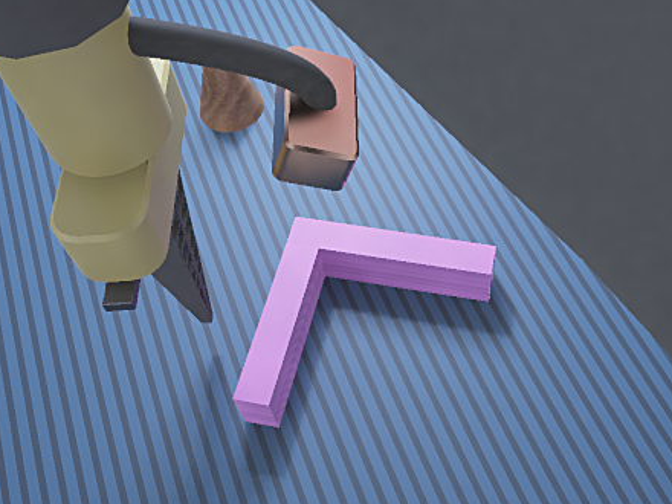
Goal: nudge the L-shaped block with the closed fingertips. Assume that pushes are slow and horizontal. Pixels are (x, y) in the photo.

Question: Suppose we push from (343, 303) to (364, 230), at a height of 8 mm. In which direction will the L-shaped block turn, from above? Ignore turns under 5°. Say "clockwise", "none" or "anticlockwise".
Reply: none
